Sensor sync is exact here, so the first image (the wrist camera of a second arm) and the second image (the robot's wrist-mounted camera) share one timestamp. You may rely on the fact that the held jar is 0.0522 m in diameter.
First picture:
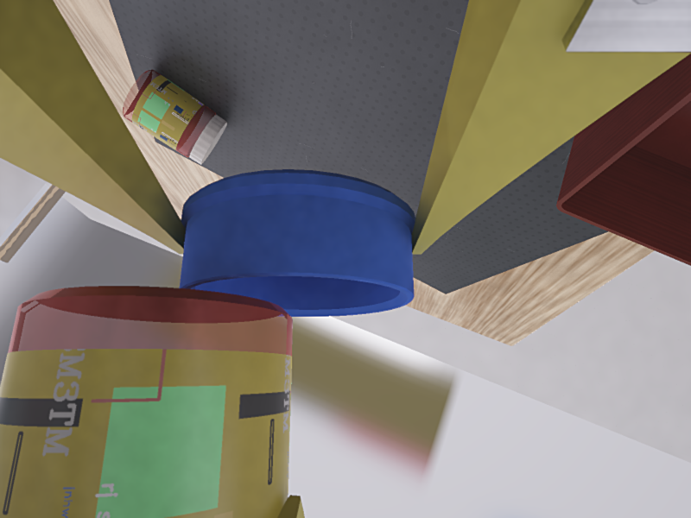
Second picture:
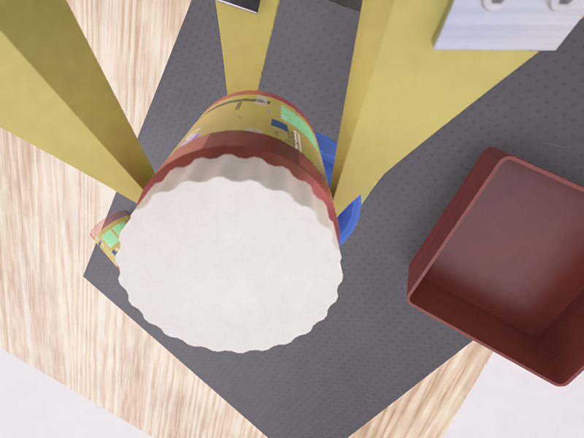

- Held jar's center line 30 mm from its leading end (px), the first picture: [155, 461]

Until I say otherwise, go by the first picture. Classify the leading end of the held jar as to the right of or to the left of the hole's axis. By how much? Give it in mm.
Left, 30.1 mm
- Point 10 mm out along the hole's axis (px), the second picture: [296, 220]

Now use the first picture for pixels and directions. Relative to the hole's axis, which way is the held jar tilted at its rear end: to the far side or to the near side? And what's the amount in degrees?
Near side, 0.1 degrees

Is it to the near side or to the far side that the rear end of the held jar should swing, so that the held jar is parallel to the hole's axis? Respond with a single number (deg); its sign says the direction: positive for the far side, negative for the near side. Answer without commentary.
+0.1
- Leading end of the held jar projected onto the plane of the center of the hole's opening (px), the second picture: [256, 149]
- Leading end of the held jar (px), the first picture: [172, 309]
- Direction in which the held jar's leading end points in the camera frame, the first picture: [-0.01, -0.96, 0.28]
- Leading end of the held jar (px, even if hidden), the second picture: [255, 154]
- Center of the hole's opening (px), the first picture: [299, 301]

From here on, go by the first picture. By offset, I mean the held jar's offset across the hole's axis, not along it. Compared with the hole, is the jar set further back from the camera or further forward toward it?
Further forward

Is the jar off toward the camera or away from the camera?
toward the camera

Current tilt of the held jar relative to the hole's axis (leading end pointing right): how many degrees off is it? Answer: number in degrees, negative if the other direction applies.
-0.5

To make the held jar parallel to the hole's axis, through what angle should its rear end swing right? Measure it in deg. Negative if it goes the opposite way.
-0.5
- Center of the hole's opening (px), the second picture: [295, 209]
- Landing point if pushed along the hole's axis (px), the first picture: [175, 282]
